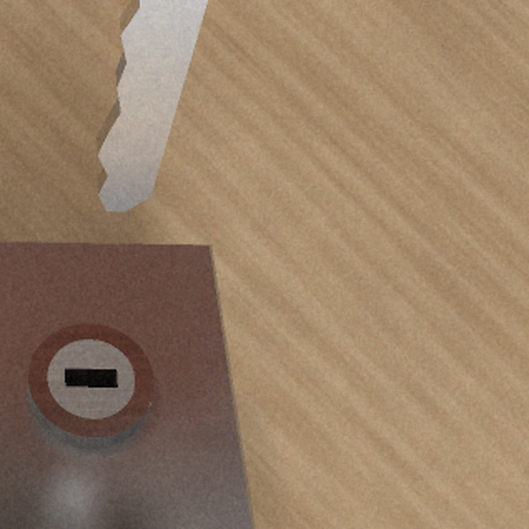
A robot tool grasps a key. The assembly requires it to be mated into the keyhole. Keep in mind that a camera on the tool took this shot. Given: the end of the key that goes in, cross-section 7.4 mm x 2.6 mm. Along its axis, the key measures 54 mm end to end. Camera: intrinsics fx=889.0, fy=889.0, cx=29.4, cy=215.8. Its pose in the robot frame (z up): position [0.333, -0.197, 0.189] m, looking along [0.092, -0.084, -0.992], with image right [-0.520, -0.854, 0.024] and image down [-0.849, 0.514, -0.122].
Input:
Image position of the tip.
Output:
(114, 203)
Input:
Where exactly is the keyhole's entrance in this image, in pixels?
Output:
(91, 378)
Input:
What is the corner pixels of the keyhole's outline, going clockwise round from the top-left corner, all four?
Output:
(64, 368), (116, 369), (117, 387), (65, 387)
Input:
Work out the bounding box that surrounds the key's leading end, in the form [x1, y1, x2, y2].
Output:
[105, 194, 124, 212]
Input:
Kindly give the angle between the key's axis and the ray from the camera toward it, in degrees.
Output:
40.0°
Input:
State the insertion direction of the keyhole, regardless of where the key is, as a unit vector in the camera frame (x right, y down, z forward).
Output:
[-0.03, 0.61, 0.79]
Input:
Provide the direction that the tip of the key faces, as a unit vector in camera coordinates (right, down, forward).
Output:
[-0.08, 0.61, 0.79]
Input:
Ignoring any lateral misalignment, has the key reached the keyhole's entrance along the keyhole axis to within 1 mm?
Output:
no
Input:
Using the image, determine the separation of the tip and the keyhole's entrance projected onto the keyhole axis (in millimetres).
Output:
38.2 mm
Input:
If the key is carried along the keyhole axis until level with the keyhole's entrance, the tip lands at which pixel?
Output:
(89, 355)
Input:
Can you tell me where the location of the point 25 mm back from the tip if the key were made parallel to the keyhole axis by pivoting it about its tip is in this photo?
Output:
(141, 46)
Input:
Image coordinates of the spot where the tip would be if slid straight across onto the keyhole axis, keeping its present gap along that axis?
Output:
(117, 228)
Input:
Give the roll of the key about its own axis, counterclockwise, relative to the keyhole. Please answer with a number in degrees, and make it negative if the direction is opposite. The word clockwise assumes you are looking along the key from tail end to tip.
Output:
0.0
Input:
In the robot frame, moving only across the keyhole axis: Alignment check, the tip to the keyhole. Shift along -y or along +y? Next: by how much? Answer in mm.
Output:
+y, 1.6 mm
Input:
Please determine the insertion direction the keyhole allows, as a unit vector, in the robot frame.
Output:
[-0.43, 0.27, -0.86]
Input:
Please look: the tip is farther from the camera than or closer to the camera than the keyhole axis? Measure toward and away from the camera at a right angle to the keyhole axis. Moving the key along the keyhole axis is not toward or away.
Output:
farther
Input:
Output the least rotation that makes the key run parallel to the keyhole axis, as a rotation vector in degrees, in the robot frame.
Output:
[-2, 1, 1]
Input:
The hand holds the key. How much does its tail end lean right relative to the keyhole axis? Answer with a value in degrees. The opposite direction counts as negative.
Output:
2.7
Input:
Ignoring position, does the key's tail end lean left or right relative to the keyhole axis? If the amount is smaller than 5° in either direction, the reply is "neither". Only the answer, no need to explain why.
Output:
neither
